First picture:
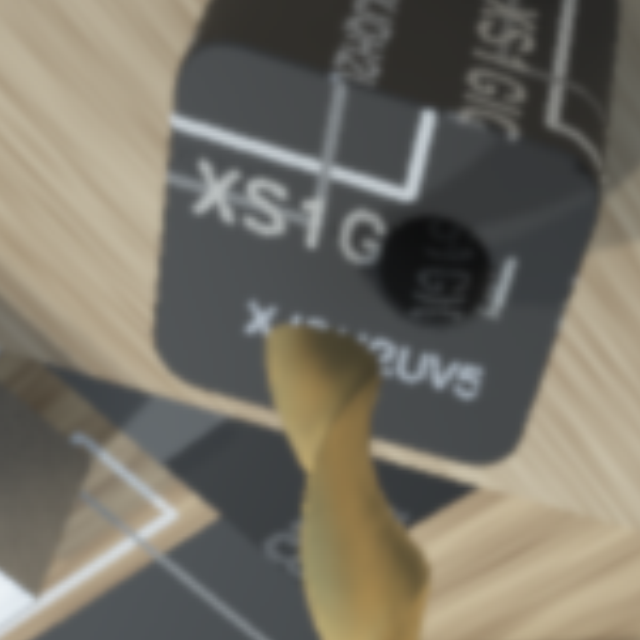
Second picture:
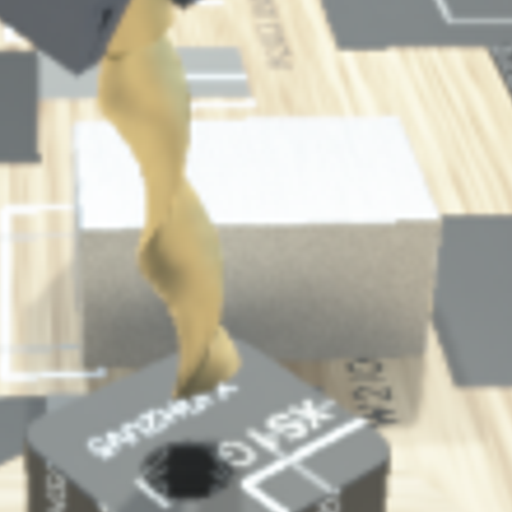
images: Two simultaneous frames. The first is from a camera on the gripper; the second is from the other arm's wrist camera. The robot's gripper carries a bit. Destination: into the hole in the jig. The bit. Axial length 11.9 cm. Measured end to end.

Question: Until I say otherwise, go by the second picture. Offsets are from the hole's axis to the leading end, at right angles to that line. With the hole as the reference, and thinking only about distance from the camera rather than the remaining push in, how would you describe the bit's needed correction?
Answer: Closer to the camera

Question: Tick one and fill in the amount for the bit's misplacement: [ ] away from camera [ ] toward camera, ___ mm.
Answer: Away from camera, 12 mm

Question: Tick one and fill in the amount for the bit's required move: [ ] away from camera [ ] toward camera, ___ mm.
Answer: Toward camera, 12 mm

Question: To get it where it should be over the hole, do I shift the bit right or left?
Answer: left

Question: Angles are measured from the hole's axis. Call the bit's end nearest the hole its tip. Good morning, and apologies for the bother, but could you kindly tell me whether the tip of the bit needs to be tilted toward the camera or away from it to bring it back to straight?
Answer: Toward

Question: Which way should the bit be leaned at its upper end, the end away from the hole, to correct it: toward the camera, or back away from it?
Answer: Back away from it

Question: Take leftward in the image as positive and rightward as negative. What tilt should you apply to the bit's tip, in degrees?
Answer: 10.1°
